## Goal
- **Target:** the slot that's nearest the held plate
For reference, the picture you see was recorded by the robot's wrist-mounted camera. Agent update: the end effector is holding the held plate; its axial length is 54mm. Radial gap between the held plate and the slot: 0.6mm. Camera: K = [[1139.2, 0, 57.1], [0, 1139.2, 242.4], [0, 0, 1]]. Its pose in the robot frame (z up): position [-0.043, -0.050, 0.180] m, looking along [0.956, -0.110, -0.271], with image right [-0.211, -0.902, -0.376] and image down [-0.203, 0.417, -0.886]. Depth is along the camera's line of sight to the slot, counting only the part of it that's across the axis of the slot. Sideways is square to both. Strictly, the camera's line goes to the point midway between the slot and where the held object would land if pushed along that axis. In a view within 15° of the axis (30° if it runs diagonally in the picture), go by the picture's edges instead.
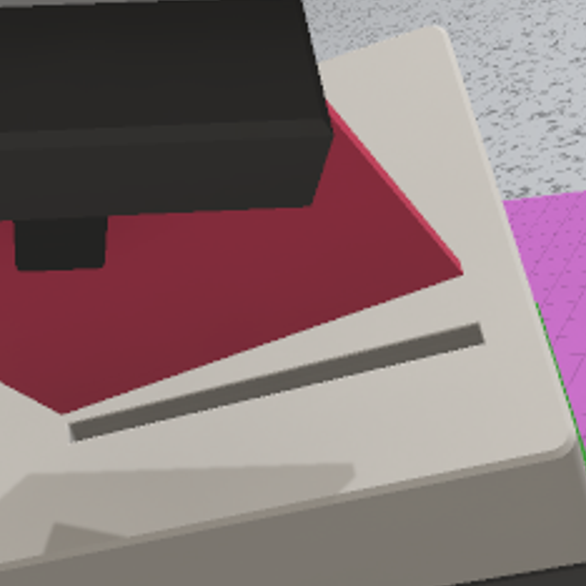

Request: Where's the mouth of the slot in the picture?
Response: (261, 386)
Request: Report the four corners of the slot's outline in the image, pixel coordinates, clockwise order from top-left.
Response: (68, 424), (477, 323), (483, 343), (68, 442)
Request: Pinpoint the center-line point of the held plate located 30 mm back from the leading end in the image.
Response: (131, 260)
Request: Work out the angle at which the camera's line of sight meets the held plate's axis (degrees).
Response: 35 deg
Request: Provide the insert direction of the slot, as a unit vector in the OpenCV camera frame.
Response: [0.44, 0.51, 0.74]
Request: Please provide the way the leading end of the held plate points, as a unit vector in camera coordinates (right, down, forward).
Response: [0.58, 0.42, 0.70]
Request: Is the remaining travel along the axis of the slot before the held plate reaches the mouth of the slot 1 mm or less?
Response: No
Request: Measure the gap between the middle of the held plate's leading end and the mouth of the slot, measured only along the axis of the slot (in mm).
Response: 13.0 mm
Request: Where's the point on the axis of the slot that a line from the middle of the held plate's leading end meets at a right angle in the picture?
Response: (233, 348)
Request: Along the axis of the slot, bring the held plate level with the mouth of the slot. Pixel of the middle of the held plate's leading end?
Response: (271, 383)
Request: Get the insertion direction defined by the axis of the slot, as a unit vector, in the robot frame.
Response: [0.51, -0.27, -0.82]
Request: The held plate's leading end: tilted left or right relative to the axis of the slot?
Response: Right
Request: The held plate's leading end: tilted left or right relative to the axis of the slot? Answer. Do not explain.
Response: Right
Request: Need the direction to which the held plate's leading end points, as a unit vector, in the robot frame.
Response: [0.46, -0.43, -0.78]
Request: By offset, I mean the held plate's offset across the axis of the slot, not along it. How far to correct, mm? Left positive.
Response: 1.5 mm
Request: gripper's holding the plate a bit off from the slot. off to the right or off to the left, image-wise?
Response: to the right
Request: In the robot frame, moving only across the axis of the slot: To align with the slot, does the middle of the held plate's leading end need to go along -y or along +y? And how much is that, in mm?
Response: +y, 1.5 mm
